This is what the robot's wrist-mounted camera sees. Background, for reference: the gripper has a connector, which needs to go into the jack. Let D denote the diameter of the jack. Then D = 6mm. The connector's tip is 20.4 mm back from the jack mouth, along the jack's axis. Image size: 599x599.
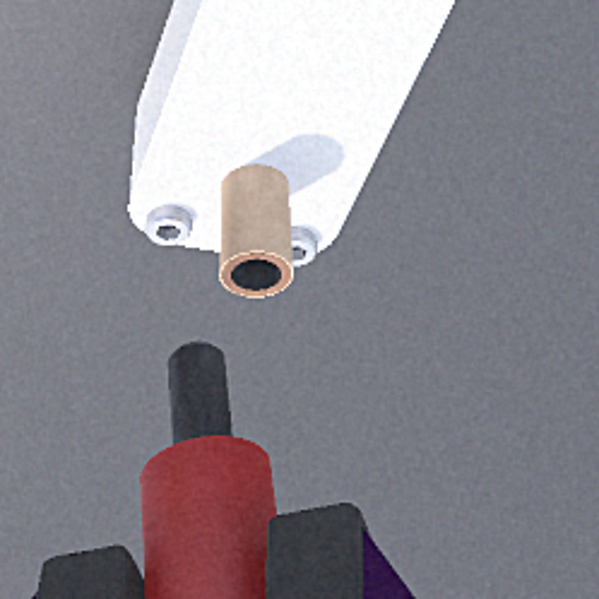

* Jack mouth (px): [256, 274]
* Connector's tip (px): [195, 352]
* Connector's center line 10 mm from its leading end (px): [204, 460]
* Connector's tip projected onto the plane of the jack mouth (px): [200, 173]
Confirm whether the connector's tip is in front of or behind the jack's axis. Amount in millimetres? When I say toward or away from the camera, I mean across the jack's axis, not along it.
18 mm in front
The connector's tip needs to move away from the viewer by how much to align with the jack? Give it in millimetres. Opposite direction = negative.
+18
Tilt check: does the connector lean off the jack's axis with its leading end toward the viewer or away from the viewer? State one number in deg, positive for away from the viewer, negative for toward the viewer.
0
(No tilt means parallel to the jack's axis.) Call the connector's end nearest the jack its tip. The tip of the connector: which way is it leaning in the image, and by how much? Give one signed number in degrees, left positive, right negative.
6°
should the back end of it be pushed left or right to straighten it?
left
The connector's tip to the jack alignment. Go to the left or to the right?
Right
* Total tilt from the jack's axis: 6°
